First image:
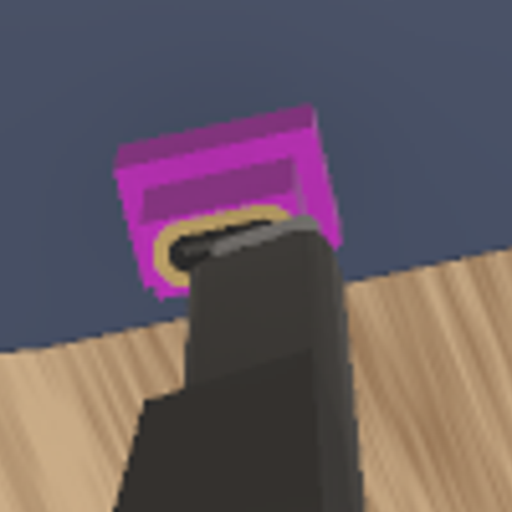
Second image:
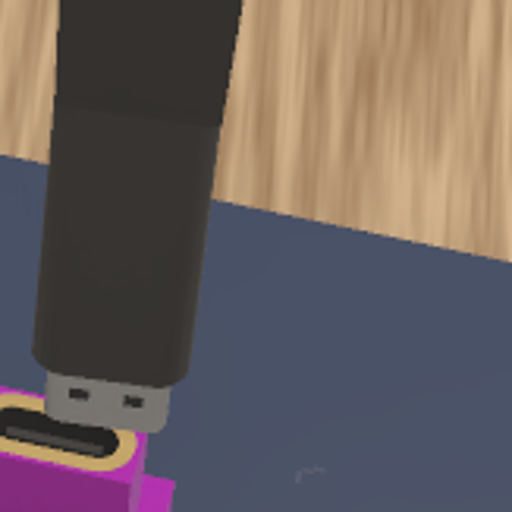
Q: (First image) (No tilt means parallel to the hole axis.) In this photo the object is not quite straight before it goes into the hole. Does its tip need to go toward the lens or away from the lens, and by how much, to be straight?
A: Away from the lens, 2.3°

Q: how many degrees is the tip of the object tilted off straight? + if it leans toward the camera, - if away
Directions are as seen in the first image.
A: +2.3°

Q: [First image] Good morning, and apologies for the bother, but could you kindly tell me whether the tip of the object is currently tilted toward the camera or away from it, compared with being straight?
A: Toward

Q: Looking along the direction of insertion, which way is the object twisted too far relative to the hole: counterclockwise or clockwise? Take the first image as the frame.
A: counterclockwise

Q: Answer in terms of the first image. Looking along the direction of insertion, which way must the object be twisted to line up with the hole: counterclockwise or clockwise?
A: clockwise

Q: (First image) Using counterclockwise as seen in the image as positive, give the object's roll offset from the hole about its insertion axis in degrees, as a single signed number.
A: 5.6

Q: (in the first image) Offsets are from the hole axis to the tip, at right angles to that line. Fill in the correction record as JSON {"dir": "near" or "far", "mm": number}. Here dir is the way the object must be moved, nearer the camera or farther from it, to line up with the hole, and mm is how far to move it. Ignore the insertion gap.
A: {"dir": "far", "mm": 1}

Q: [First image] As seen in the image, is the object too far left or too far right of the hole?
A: Too far right

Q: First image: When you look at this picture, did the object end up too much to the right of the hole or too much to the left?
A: right

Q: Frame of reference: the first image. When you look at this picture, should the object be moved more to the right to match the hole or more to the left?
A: left
